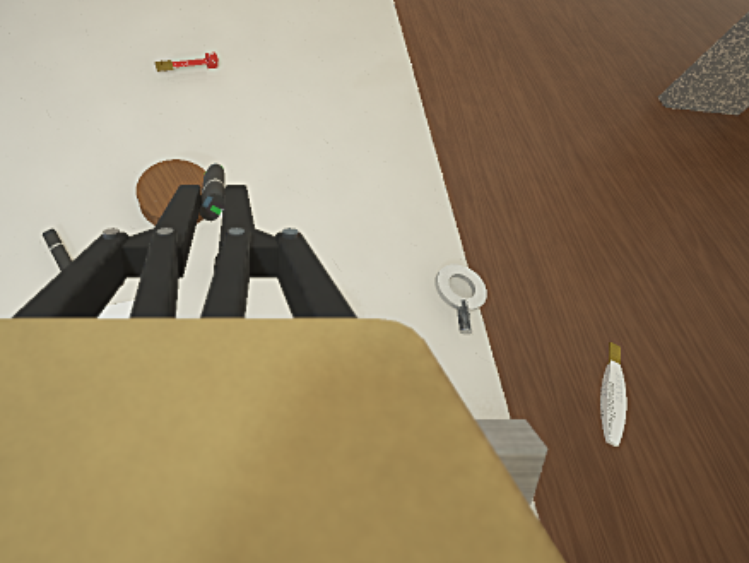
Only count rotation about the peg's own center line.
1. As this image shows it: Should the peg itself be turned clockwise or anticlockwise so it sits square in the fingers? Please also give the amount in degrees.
30.4 degrees anticlockwise
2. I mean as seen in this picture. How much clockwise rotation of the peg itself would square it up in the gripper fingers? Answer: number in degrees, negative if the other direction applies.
-30.4
